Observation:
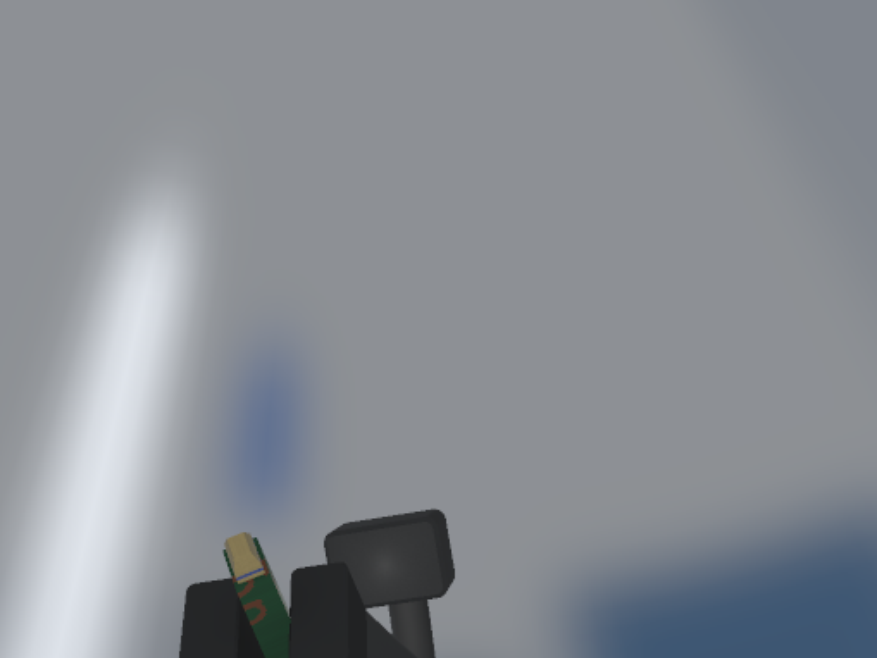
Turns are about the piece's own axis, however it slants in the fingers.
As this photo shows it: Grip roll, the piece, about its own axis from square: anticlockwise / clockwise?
anticlockwise

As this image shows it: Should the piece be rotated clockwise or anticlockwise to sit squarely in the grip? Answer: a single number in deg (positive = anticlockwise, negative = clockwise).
-19
